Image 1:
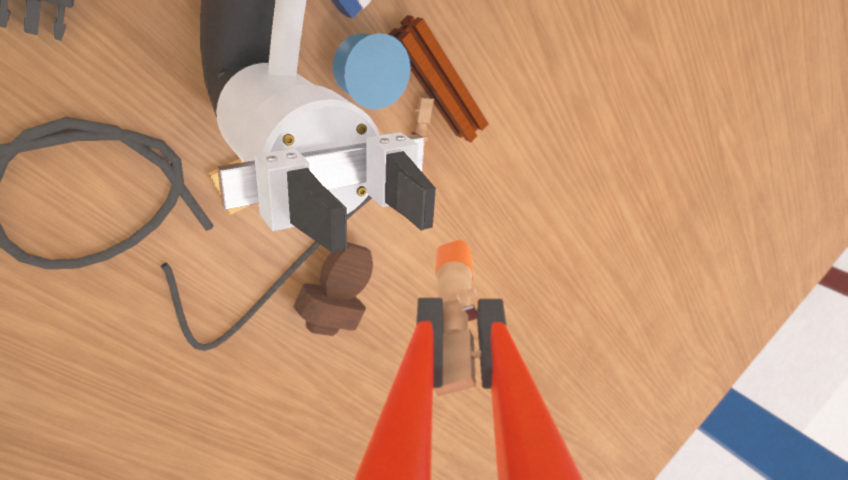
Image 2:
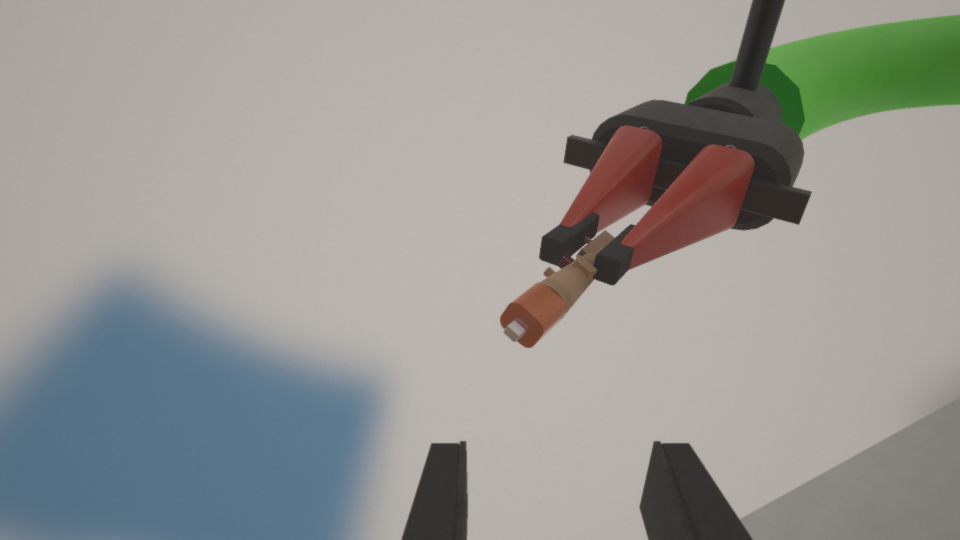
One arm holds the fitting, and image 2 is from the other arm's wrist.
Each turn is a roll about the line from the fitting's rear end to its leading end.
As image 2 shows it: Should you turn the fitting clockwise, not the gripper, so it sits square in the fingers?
no
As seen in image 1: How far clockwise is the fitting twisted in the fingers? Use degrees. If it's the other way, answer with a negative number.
-23.5
